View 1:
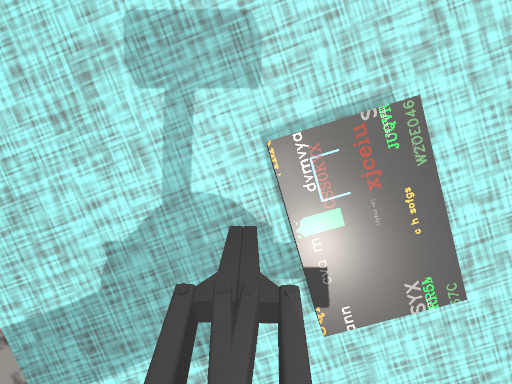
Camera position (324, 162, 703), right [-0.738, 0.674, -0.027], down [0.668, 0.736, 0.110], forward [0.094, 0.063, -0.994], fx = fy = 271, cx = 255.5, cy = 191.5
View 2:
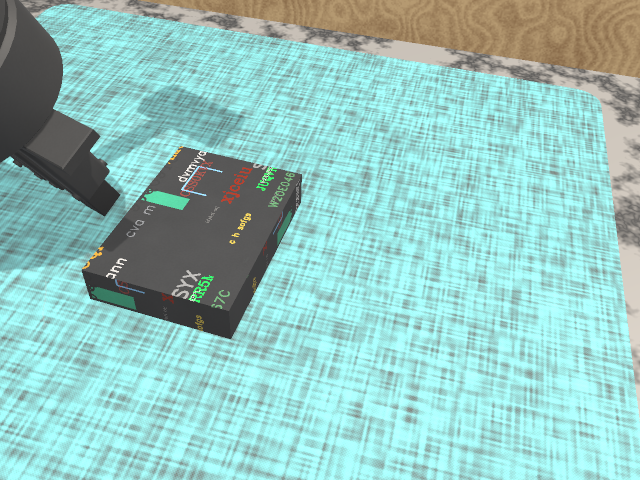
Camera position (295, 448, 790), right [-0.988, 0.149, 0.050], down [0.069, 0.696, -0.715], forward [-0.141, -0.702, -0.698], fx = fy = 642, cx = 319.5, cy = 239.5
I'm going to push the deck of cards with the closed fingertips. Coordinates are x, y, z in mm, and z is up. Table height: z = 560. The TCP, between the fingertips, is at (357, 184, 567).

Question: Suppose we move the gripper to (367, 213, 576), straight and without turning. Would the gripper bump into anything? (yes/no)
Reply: no
